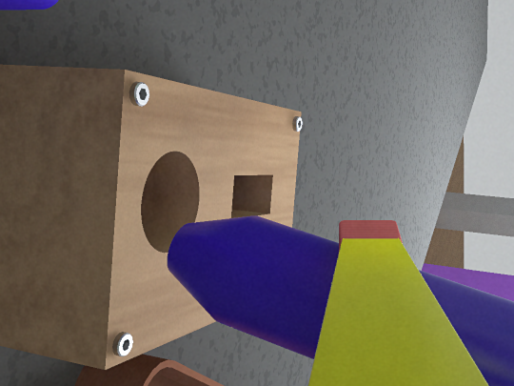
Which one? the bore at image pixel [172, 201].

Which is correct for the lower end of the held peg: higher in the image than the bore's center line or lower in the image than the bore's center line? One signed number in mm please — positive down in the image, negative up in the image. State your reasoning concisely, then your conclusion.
Leading end at (182, 248), bore at (172, 201)
Gap along the axis ≈ 16.6 mm
Pushed straight in, it lands at (128, 240)
Its miss has a component of 43.6 px down in the image
Scale that way ≈ 3.6 px/mm
Offset = 43.6 / 3.6 = 12.1 mm
Answer: 12.1
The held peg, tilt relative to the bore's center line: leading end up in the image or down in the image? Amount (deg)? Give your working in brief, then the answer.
Leading end at (182, 248)
50 mm back along its center line: (364, 313)
If it were straight, that would be at (368, 275)
The difference has a component of 40.0 px down in the image
At about 4.33 px/mm, that's 40.0 / 4.33 = 9.2 mm
Its rear end leans asin(9.2 / 50) = 11° that way, so its leading end points up in the image
Answer: Up, 11°
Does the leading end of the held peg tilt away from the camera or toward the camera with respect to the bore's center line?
Toward
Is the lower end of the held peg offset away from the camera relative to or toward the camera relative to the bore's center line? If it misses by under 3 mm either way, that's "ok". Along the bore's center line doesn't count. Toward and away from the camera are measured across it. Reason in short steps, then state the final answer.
Leading end at (182, 248), bore at (172, 201)
Gap along the axis ≈ 16.6 mm
Pushed straight in, it lands at (128, 240)
Its miss has a component of 37.9 px toward the camera
Scale that way ≈ 2.1 px/mm
Offset = 37.9 / 2.1 = 18.0 mm
Answer: Toward
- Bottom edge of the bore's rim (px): (164, 252)
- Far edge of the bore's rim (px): (198, 206)
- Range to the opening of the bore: 19.3 cm
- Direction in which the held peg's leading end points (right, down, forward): [-0.92, -0.28, 0.26]
